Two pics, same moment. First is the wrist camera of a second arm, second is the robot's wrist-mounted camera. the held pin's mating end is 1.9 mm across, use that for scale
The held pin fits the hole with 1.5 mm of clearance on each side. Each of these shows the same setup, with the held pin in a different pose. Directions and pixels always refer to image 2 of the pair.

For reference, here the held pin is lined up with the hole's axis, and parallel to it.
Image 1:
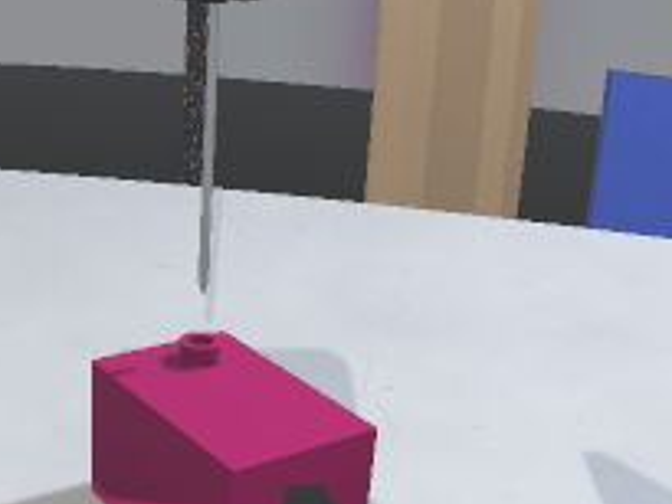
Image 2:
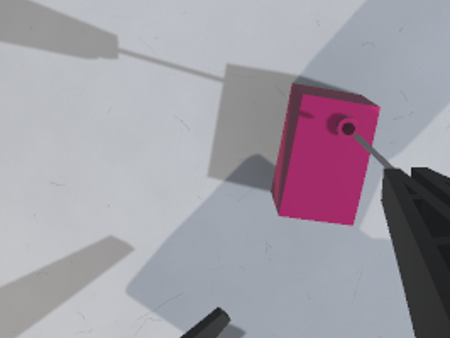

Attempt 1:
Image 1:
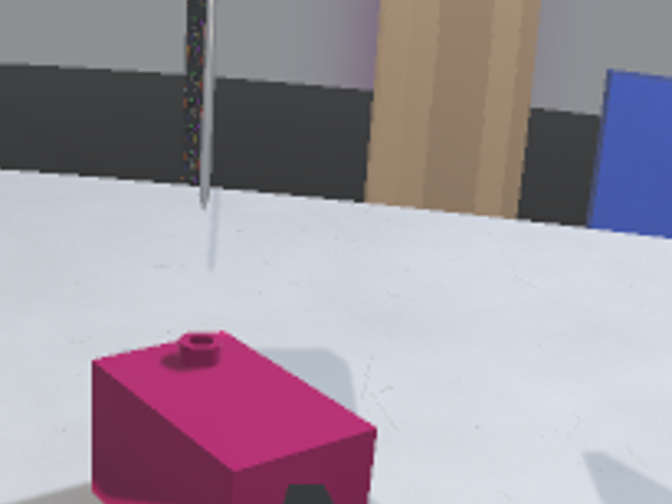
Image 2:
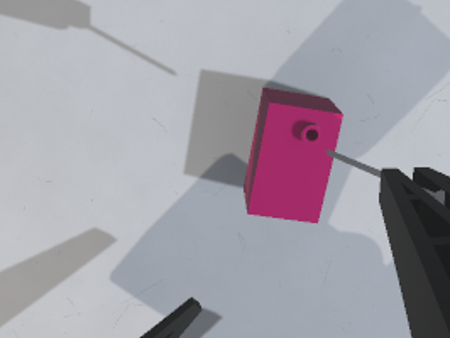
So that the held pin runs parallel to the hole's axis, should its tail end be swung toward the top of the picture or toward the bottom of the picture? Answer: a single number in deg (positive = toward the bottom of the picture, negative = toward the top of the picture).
+9
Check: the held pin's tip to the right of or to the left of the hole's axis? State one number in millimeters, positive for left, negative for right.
-1
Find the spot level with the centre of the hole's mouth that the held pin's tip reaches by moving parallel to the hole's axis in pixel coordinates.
(314, 131)
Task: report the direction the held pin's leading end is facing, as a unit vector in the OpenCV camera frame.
[-0.15, -0.06, 0.99]
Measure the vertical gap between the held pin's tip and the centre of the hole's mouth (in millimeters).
24 mm

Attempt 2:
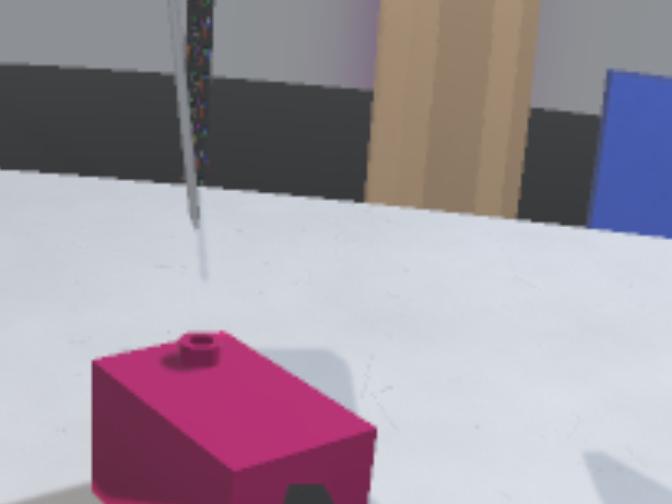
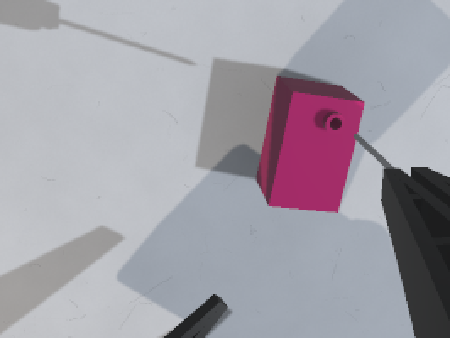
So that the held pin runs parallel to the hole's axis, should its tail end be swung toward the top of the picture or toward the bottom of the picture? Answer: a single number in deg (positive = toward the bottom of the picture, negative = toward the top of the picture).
+5
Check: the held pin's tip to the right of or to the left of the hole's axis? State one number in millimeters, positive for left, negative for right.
0
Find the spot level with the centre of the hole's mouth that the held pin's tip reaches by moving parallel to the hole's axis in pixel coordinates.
(336, 117)
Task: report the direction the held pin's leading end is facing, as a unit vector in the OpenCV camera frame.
[0.00, -0.16, 0.99]
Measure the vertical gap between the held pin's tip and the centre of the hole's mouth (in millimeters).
21 mm
